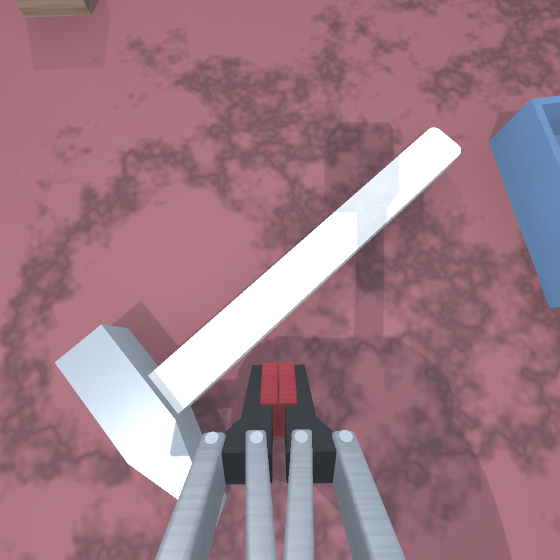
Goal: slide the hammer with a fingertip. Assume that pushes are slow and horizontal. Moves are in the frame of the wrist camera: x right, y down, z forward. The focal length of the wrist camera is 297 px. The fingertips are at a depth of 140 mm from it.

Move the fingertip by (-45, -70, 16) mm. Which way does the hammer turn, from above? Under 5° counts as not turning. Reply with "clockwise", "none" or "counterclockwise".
counterclockwise

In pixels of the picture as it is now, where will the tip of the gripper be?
(192, 235)

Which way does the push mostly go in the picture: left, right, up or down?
up

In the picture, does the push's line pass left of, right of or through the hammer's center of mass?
Right of it
